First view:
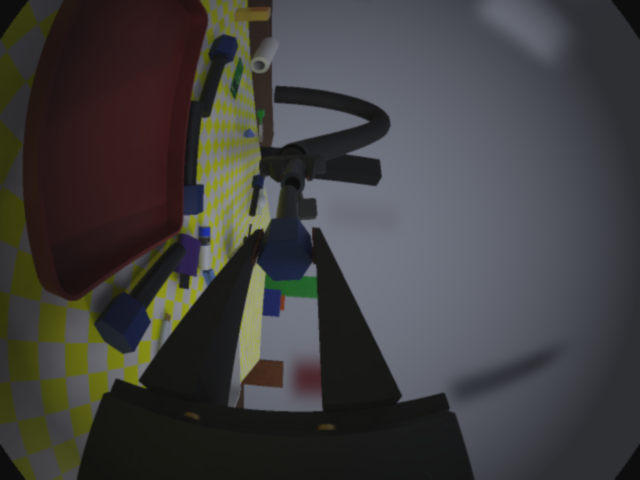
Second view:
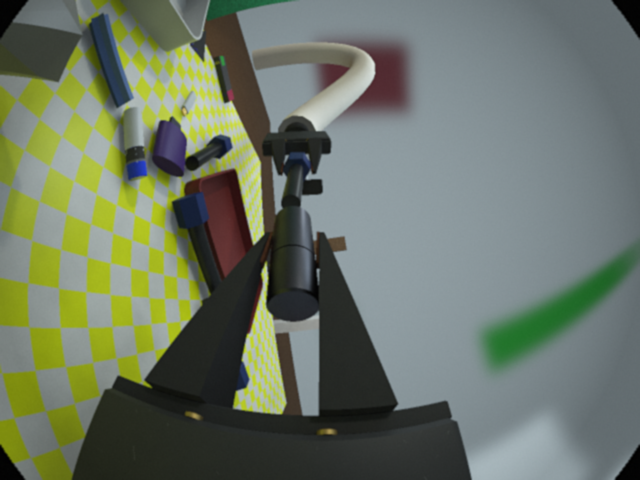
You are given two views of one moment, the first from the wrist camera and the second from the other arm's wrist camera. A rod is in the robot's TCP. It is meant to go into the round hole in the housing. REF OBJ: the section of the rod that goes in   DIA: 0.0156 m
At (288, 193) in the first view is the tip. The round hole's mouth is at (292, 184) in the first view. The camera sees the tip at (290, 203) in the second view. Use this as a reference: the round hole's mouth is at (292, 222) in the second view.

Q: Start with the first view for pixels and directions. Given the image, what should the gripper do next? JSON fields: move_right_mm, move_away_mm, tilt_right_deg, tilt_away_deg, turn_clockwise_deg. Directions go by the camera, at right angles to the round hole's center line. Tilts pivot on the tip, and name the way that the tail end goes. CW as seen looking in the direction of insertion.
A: {"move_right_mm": 1.7, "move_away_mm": 0.2, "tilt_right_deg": -3, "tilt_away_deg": 1, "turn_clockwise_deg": 0}
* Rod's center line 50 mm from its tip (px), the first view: (287, 218)
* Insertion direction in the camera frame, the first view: [-0.04, -0.53, 0.85]
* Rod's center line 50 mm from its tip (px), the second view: (294, 179)
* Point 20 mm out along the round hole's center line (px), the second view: (292, 207)
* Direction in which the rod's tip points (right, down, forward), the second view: [0.03, 0.61, -0.80]
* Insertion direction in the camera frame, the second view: [0.09, 0.60, -0.79]
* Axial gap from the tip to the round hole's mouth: 27.8 mm
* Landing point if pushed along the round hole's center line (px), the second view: (290, 223)
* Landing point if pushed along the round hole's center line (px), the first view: (290, 183)
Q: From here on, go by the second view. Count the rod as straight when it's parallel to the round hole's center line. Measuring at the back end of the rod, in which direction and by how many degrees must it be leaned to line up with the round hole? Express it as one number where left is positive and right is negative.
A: +3°
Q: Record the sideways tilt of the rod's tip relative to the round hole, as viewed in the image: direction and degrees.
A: Left, 3°
